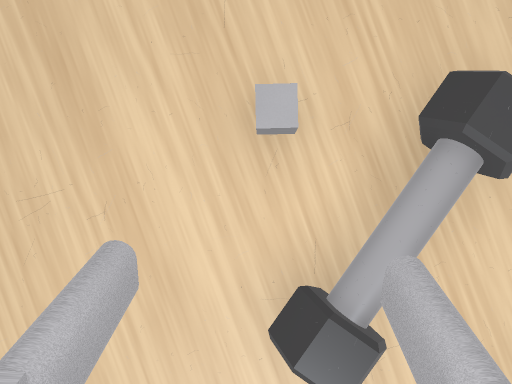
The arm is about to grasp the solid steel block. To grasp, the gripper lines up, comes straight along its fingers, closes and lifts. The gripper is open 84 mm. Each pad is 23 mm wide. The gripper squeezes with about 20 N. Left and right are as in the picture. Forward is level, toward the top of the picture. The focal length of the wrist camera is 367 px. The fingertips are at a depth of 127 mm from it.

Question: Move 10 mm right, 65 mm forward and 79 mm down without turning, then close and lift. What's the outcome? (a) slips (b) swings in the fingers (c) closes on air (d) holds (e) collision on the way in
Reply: d

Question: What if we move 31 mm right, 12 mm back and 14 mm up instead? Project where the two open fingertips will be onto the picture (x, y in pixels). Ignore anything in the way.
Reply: (222, 319) and (498, 335)
